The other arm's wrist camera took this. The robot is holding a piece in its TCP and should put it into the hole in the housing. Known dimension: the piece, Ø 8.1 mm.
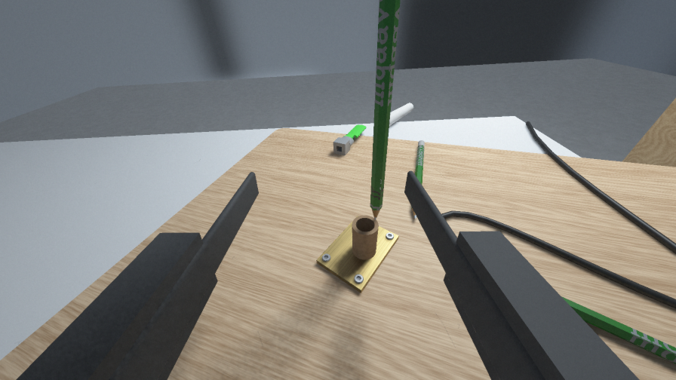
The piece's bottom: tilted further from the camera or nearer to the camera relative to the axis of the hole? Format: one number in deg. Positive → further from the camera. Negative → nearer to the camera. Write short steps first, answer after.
Bottom at (375, 219)
50 mm back along its center line: (379, 158)
If it were straight, that would be at (380, 158)
The difference has a component of 0.4 px further from the camera
At about 0.91 px/mm, that's 0.4 / 0.91 = 0.4 mm
Its rear end leans asin(0.4 / 50) = 0° that way
=> 0

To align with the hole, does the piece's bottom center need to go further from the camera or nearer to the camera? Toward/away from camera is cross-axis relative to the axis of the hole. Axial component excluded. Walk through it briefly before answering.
Bottom at (375, 219), hole at (365, 224)
Gap along the axis ≈ 0.1 mm
Pushed straight in, it lands at (375, 219)
Its miss has a component of 6.0 px further from the camera
Scale that way ≈ 1.05 px/mm
Offset = 6.0 / 1.05 = 5.7 mm
=> nearer
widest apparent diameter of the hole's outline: 19 px
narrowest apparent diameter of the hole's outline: 14 px
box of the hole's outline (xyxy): [355, 217, 374, 231]
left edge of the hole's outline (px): (355, 223)
